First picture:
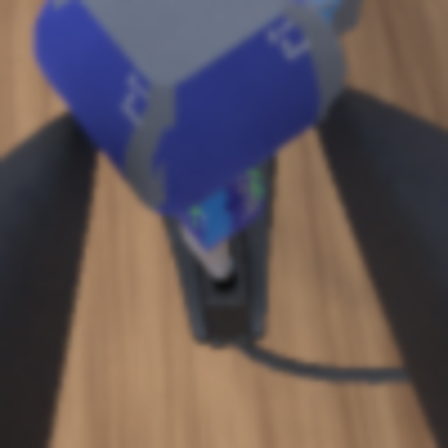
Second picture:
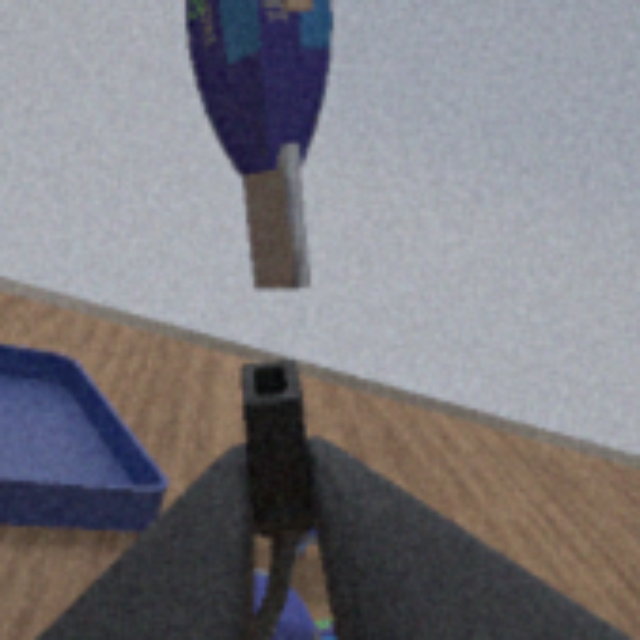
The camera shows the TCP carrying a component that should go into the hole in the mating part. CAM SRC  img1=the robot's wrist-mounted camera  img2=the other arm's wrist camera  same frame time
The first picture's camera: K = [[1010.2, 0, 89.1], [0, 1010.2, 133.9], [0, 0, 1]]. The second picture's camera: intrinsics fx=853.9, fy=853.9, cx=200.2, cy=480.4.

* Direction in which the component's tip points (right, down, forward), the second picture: [0.13, 0.95, 0.28]
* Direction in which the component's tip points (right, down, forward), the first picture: [0.14, 0.44, 0.89]
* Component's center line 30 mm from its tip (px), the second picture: (261, 77)
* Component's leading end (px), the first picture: (206, 251)
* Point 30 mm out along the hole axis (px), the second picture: (251, 180)
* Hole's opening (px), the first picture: (222, 263)
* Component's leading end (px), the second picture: (281, 287)
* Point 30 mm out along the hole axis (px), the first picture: (215, 186)
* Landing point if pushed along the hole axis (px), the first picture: (209, 282)
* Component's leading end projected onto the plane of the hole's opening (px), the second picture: (288, 368)

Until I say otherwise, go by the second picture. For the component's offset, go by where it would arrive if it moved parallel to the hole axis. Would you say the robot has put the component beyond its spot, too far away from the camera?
Yes

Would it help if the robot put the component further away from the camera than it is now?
No

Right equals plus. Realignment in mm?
-3.0 mm

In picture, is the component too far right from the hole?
Yes

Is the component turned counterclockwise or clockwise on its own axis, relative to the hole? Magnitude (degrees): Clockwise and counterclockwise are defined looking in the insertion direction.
Counterclockwise, 32°

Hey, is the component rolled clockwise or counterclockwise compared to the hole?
Counterclockwise

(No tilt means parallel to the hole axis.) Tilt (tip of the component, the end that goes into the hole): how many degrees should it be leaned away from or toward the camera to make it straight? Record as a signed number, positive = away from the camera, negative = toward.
9°

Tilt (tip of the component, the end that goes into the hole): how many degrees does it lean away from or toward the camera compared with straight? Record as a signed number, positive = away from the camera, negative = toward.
-9°
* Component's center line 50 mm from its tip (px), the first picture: (194, 140)
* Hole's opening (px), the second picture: (270, 379)

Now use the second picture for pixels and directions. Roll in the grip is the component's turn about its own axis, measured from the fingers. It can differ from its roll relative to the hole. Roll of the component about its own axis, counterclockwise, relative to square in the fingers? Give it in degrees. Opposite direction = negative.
+31

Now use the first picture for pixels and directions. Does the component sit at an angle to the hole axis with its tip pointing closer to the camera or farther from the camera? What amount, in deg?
Farther, 9°

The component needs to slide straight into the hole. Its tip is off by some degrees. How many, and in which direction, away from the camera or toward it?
9 degrees, away from the camera.
